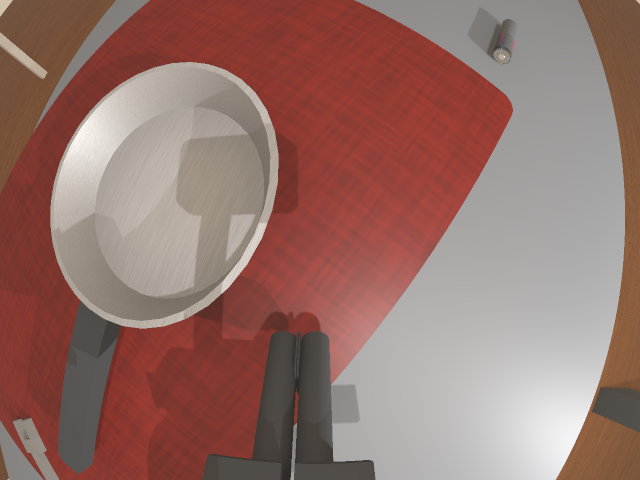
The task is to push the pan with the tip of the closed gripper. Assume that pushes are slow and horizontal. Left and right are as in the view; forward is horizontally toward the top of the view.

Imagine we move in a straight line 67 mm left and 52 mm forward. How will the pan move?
It slides along with almost no turn.

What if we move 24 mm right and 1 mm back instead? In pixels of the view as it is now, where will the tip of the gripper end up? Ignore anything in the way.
(354, 347)
